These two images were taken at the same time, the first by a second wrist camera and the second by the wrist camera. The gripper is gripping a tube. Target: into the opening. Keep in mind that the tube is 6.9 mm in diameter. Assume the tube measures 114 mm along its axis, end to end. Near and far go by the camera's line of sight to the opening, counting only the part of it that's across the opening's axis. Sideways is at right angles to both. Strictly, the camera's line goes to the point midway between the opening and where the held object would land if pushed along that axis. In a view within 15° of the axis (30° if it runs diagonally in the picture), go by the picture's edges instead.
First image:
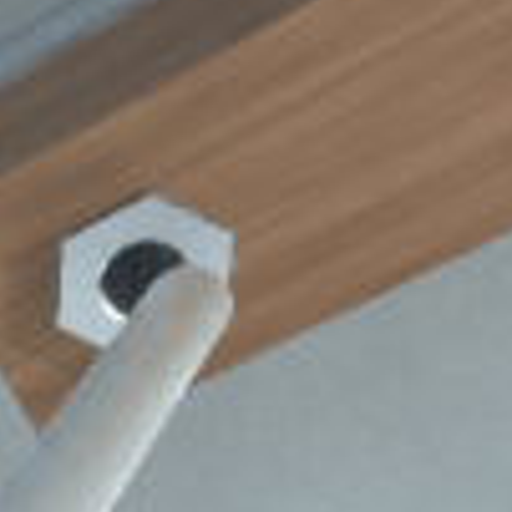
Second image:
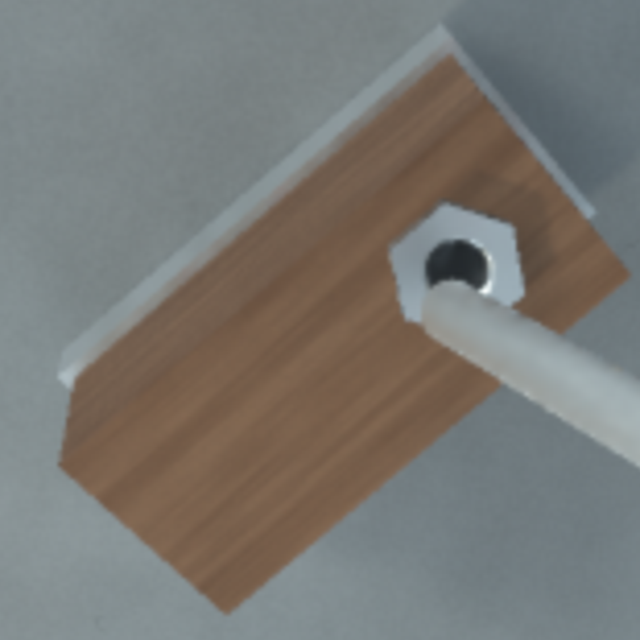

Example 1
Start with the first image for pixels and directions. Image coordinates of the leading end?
[188, 304]
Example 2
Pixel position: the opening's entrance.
[143, 281]
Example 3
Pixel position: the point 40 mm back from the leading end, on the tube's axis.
[79, 464]
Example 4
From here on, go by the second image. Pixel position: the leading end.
[449, 310]
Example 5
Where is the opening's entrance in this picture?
[458, 272]
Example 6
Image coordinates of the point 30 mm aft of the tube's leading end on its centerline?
[582, 388]
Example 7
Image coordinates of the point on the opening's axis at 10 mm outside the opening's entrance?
[470, 298]
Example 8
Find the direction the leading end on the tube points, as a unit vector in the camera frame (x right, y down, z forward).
[-0.52, -0.35, 0.78]
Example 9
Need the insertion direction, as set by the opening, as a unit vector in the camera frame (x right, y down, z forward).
[-0.24, -0.42, 0.88]
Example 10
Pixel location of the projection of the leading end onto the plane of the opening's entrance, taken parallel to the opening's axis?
[438, 285]
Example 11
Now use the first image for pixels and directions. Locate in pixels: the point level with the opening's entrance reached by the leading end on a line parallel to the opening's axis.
[174, 270]
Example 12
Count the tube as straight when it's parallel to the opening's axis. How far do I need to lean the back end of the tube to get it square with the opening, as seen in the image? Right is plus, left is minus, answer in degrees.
15.5°
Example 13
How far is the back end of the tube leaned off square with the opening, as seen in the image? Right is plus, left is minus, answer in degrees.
-15.5°
